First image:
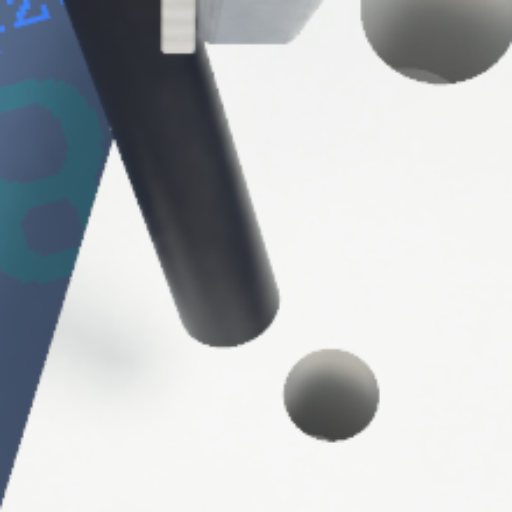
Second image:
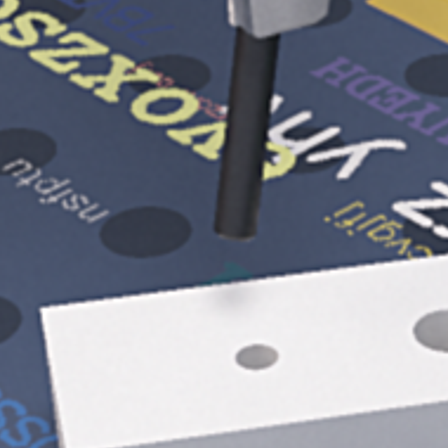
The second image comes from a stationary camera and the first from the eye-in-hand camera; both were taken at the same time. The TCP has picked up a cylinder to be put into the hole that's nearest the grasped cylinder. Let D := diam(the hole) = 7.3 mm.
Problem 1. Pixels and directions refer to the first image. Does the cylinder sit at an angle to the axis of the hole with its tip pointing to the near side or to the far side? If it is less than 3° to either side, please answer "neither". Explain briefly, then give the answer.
Tip at (231, 310)
30 mm back along its center line: (136, 27)
If it were straight, that would be at (245, 154)
The difference has a component of 120.1 px to the far side
At about 16.41 px/mm, that's 120.1 / 16.41 = 7.3 mm
Its back end leans asin(7.3 / 30) = 14° that way, so its tip points to the near side
Final answer: near side
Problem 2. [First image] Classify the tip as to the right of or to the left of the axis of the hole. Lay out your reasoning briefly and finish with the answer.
Tip at (231, 310), hole at (331, 394)
Gap along the axis ≈ 18.6 mm
Pushed straight in, it lands at (224, 382)
Its miss has a component of 107.1 px left
Scale that way ≈ 13.25 px/mm
Offset = 107.1 / 13.25 = 8.1 mm
Final answer: left
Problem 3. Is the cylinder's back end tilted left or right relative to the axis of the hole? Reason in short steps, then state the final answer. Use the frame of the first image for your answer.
Tip at (231, 310)
30 mm back along its center line: (136, 27)
If it were straight, that would be at (245, 154)
The difference has a component of 131.1 px left
At about 17.38 px/mm, that's 131.1 / 17.38 = 7.5 mm
Its back end leans asin(7.5 / 30) = 14° that way, so its tip points right
Final answer: left
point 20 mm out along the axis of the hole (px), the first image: (350, 317)
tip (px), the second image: (234, 236)
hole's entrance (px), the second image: (256, 357)
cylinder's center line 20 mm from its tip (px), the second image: (248, 114)
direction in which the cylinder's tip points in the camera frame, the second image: [-0.16, 0.93, 0.35]
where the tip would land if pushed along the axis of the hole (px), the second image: (241, 329)
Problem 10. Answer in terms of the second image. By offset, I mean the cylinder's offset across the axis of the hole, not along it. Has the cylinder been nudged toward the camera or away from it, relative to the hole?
Away from it
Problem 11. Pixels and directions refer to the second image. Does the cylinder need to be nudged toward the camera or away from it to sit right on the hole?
Toward it
